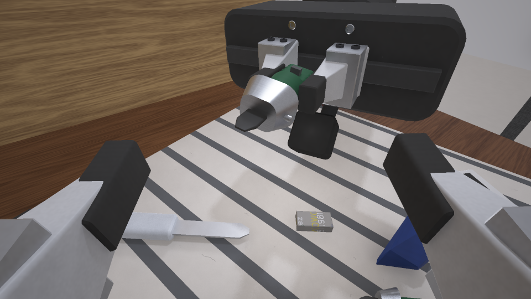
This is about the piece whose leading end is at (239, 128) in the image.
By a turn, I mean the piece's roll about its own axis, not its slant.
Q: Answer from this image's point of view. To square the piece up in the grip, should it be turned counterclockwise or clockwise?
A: Counterclockwise
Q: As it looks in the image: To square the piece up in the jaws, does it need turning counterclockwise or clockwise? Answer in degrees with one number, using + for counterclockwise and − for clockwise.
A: 11
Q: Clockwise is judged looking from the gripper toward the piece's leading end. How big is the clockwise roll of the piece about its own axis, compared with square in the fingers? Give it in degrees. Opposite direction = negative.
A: -11
